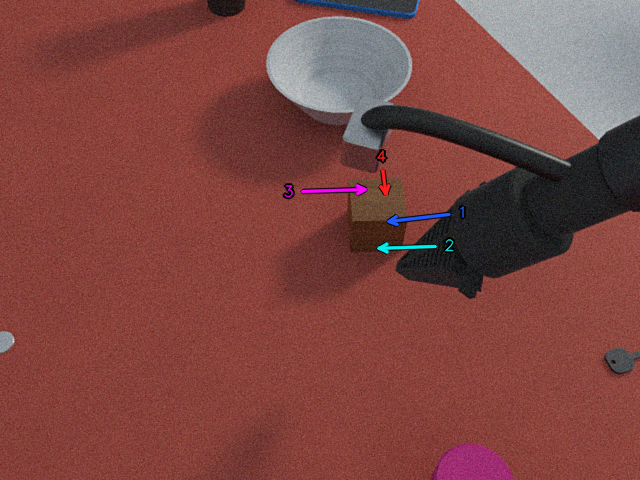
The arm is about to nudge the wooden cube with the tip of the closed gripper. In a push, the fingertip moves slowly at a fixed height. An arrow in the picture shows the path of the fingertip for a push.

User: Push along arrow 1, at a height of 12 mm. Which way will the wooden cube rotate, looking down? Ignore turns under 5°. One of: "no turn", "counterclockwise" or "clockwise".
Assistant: no turn
